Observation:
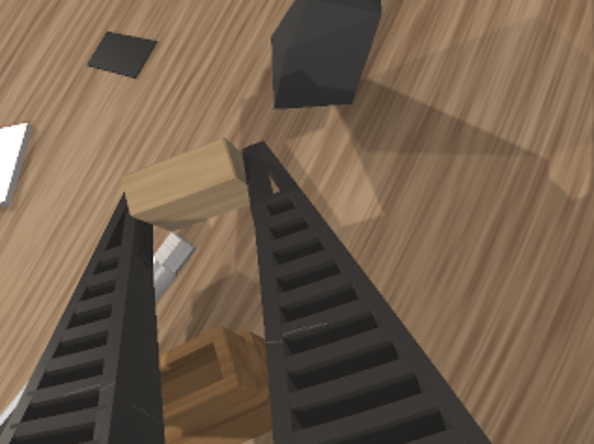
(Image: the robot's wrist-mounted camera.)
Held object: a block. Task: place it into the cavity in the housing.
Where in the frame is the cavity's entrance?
(175, 380)
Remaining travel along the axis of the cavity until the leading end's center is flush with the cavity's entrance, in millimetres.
9.9 mm
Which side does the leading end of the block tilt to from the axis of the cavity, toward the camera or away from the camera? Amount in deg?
away, 20.0 degrees
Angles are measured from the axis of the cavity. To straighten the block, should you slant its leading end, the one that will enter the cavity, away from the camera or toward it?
toward
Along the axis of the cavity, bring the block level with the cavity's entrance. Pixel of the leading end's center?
(233, 214)
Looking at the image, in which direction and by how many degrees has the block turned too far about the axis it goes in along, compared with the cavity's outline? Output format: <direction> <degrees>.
clockwise 7.7
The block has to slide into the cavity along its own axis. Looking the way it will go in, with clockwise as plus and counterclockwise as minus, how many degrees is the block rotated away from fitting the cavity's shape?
+7.7°
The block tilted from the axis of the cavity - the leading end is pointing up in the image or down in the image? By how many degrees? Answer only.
up, 6.2 degrees
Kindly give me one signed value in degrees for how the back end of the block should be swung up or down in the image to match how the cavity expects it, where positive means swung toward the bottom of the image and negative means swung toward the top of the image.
-6.2°
